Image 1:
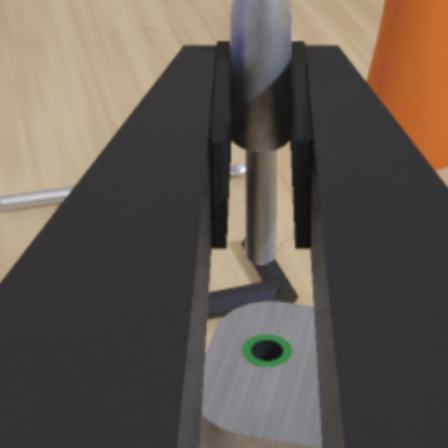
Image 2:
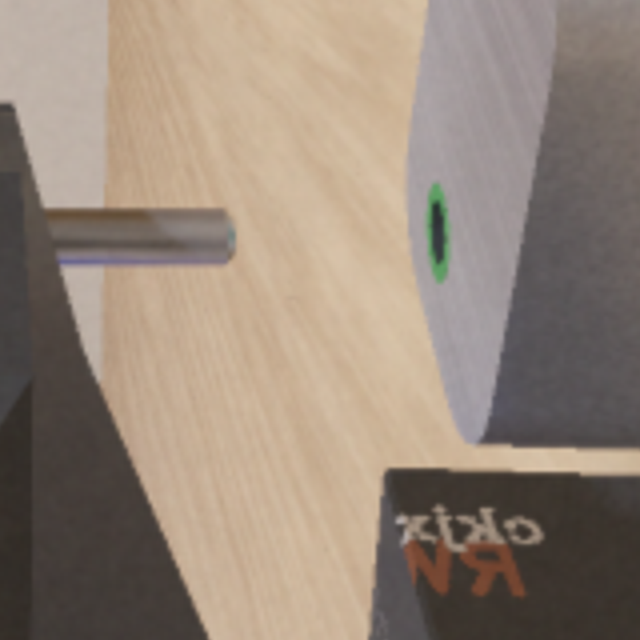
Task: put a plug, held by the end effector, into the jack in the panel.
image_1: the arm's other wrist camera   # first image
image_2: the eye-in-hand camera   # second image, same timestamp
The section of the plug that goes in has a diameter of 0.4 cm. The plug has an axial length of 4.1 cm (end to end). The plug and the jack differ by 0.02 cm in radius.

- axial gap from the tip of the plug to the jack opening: 14.3 mm
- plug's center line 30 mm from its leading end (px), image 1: (260, 48)
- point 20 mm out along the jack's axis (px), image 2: (152, 224)
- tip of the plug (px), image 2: (232, 236)
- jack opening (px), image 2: (438, 232)
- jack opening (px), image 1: (267, 350)
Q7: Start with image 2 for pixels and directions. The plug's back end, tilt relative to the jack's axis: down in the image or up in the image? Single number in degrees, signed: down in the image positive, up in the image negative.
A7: 2
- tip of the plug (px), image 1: (260, 258)
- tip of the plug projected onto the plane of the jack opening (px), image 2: (435, 242)
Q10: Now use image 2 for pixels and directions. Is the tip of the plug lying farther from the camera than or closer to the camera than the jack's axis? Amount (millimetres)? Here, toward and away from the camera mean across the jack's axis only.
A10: farther, 1.0 mm
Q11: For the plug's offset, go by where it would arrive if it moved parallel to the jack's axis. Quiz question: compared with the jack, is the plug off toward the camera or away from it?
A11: Away from it
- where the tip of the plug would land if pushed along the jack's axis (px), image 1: (259, 347)
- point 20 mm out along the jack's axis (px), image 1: (270, 222)
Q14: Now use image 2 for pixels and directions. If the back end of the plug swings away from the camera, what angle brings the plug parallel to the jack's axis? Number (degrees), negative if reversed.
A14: 1
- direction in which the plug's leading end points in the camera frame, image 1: [0.00, 0.91, 0.41]
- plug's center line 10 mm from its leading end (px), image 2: (91, 236)
